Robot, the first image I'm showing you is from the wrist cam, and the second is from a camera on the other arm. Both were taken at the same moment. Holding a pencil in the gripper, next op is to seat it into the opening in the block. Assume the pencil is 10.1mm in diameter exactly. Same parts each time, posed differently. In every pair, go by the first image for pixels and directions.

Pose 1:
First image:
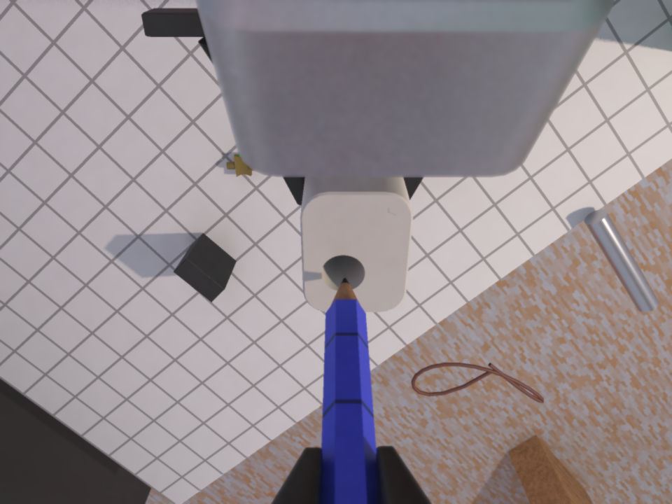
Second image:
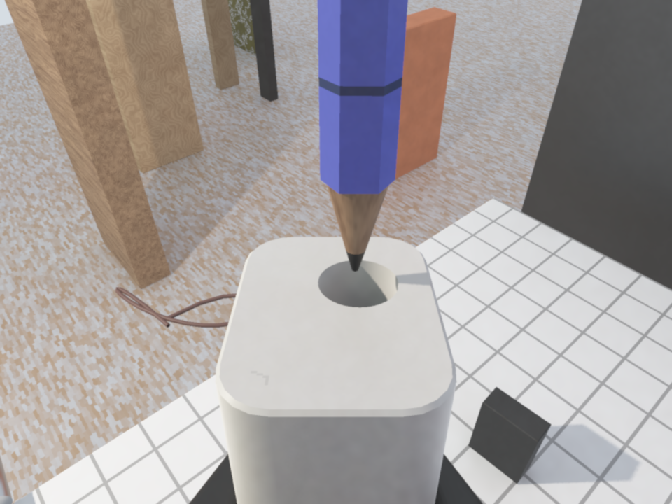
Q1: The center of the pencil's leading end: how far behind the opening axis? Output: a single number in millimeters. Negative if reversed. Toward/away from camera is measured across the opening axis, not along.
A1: 1
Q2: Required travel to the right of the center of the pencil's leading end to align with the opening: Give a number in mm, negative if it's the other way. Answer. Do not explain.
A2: 0
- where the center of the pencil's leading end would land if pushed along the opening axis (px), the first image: (344, 275)
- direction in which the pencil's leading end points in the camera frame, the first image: [0.00, -0.53, 0.85]

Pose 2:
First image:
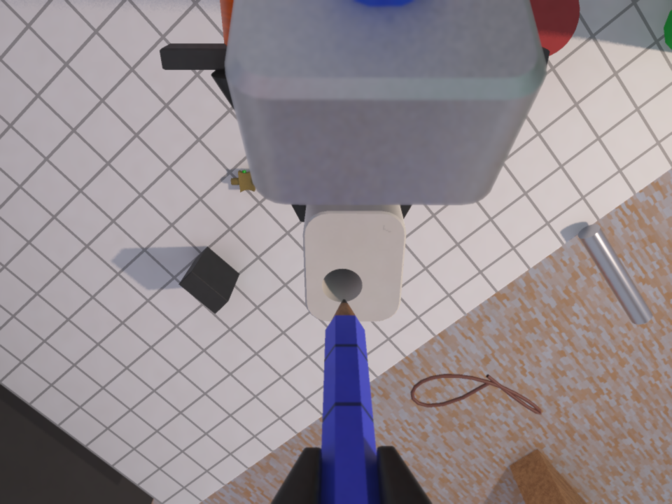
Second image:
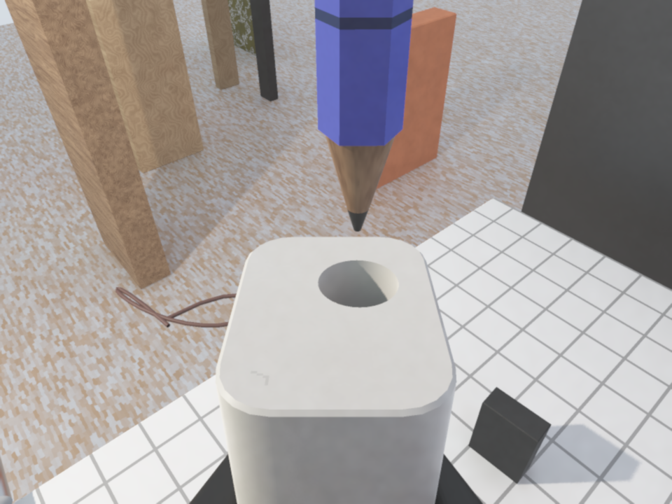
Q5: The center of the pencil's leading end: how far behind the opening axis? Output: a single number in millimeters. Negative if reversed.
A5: -2
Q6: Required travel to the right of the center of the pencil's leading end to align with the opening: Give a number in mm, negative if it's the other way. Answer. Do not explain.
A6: 0
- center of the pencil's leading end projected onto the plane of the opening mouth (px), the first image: (343, 280)
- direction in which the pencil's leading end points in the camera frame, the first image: [0.00, -0.42, 0.91]
